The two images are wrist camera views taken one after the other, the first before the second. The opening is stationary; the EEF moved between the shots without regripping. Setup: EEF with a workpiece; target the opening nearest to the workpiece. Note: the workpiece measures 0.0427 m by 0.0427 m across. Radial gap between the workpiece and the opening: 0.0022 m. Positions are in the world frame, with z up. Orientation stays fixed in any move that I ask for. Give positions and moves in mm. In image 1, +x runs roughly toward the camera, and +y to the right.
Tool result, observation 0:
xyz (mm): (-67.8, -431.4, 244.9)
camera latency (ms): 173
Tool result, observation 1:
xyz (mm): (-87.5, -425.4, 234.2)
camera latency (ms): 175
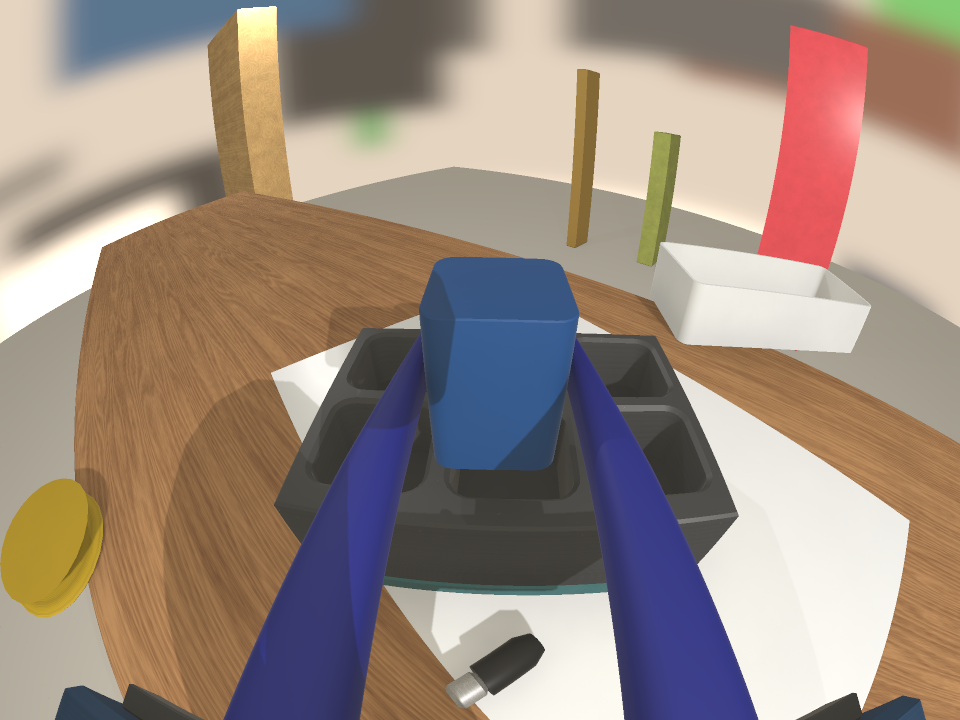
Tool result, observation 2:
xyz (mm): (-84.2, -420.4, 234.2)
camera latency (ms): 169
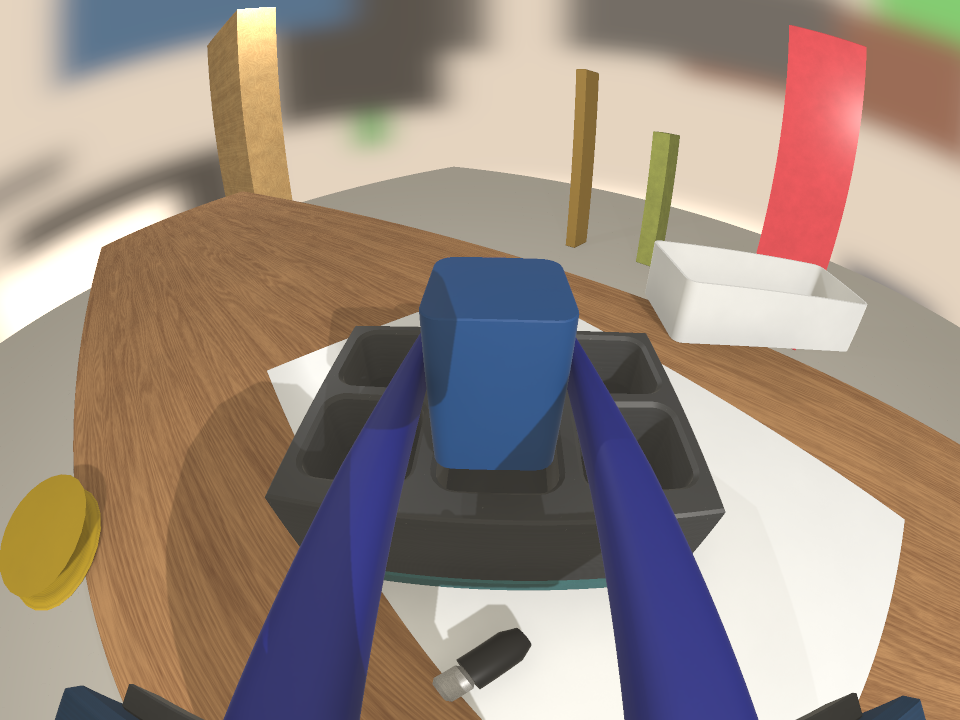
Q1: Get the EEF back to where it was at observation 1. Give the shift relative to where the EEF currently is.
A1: (-3.3, -5.0, 0.0)

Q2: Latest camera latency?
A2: 169 ms
